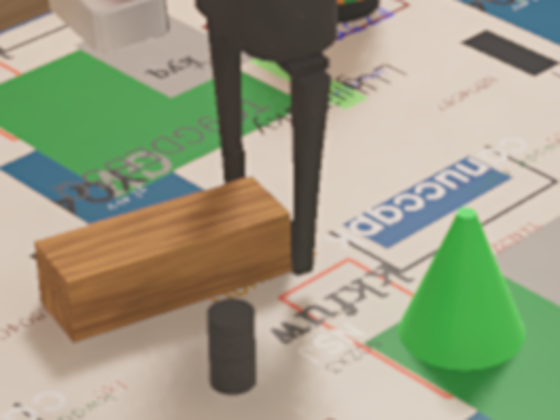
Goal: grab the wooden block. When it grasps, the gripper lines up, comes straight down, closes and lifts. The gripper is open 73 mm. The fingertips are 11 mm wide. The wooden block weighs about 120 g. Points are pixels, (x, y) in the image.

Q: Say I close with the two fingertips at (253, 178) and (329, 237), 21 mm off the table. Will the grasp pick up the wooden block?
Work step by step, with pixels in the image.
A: Way in: clear.
Between the pads: nothing. They close 9 mm to the side of it.
Answer: No
